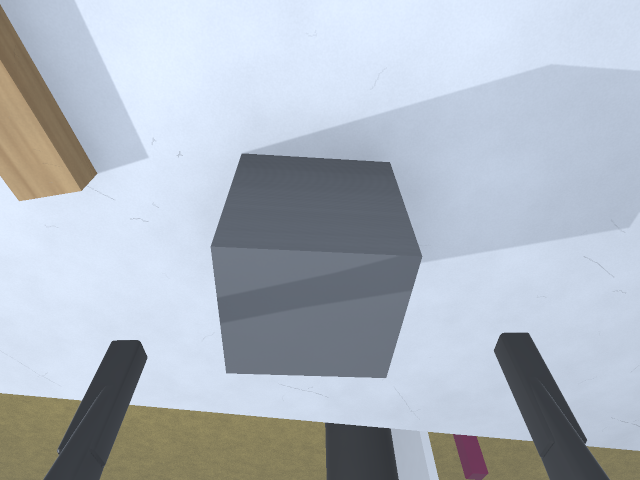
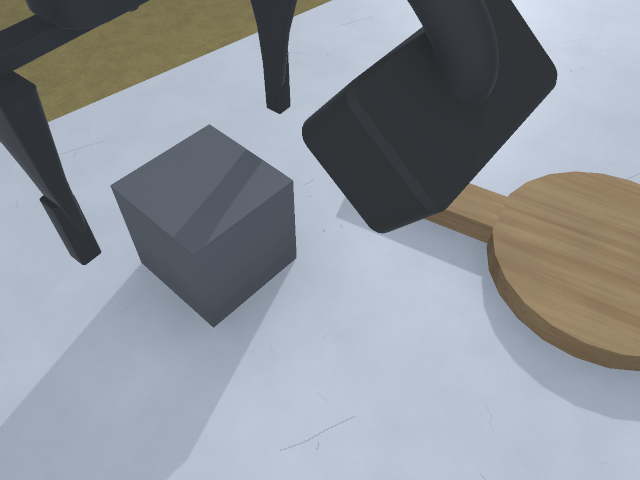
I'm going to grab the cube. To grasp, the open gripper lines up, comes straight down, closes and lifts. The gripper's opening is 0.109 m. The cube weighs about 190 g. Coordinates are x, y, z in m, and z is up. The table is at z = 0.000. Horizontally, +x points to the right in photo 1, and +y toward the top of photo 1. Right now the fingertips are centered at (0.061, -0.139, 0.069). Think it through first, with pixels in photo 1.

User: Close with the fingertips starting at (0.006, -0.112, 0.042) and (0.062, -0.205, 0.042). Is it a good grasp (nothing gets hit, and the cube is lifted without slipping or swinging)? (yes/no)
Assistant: Open fingertips: (148, 227) and (322, 389)
Their height above the table: 0.042 m
Way in: clear.
The fingers overlap it by 0.017 m from their tips.
They meet a corner or a slope.
That's too steep for friction to hold.
Answer: no
